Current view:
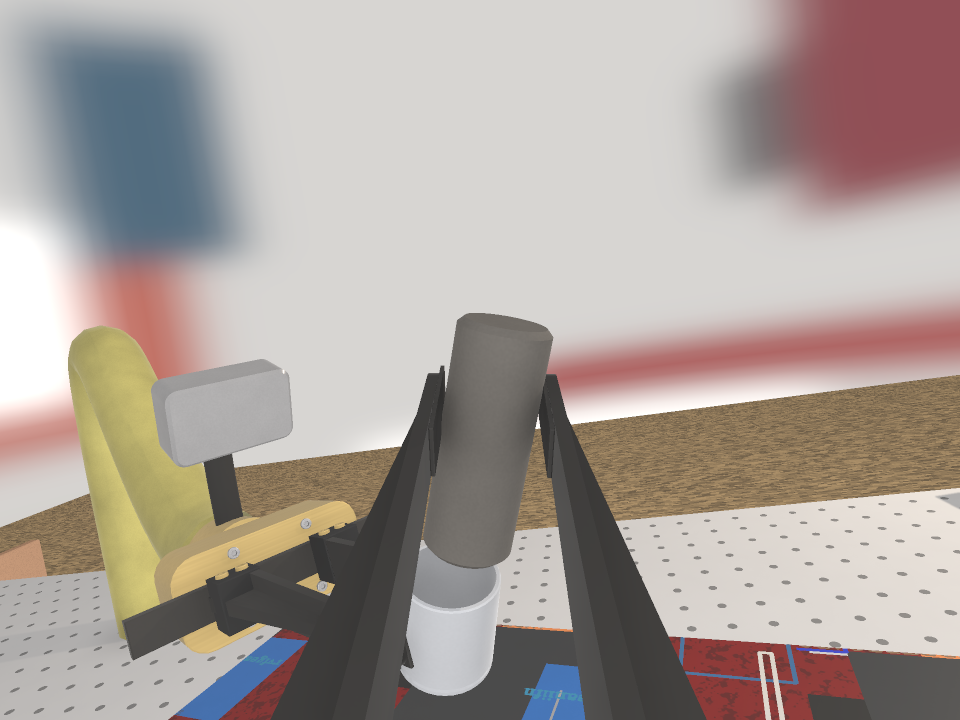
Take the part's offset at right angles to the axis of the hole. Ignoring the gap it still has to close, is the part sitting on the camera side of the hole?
No
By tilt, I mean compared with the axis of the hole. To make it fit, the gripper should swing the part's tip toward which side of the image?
Right
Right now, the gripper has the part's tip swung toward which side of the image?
Left
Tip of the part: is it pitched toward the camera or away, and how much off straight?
Toward, 7°
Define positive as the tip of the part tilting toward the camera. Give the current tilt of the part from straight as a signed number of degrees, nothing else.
7
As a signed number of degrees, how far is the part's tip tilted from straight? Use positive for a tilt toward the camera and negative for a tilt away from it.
+7°
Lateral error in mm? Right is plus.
3.8 mm
